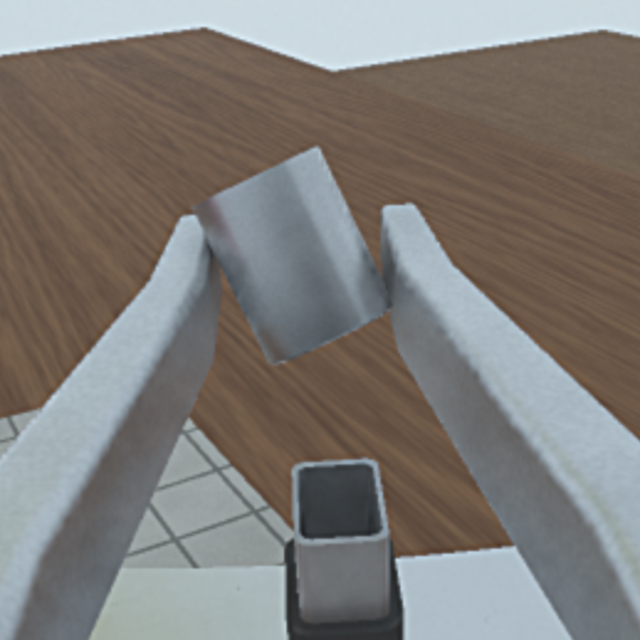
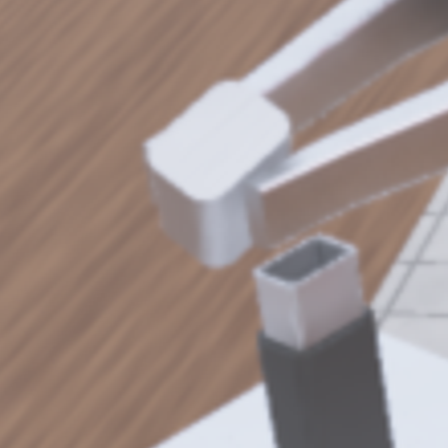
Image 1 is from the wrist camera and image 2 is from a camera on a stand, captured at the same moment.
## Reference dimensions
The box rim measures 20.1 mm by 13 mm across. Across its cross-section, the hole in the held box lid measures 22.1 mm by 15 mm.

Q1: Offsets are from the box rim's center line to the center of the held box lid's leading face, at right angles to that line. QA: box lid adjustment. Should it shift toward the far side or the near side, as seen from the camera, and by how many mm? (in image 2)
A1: Far side, 10 mm
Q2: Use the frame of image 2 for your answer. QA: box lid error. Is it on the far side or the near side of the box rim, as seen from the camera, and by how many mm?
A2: Near side, 10 mm
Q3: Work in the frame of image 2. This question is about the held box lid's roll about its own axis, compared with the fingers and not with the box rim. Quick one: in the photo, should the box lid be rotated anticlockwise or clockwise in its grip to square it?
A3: It should be rotated anticlockwise in its grip.
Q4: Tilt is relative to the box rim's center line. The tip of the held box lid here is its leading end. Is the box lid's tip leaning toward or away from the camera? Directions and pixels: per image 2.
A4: It's leaning away from the camera.
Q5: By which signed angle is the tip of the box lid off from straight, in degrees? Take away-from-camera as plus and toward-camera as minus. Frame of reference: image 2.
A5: +29°
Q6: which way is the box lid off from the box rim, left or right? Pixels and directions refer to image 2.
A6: left
